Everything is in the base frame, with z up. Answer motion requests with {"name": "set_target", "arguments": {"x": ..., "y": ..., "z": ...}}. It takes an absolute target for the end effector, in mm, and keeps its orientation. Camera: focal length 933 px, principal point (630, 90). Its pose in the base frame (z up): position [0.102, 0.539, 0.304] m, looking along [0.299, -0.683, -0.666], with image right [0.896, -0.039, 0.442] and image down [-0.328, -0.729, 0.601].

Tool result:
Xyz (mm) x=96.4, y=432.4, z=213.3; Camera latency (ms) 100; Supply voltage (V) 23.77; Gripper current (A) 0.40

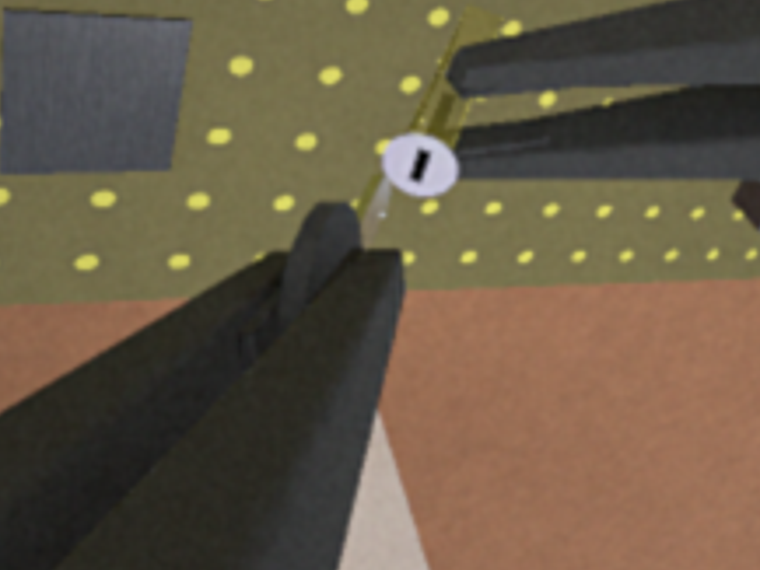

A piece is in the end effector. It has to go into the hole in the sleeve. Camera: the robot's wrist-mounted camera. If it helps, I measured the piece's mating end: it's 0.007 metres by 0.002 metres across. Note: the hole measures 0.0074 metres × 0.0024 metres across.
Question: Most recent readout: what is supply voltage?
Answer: 23.77 V
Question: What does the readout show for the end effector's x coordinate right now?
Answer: 96.4
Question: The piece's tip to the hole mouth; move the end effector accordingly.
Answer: {"name": "set_target", "arguments": {"x": 103.2, "y": 429.2, "z": 208.9}}
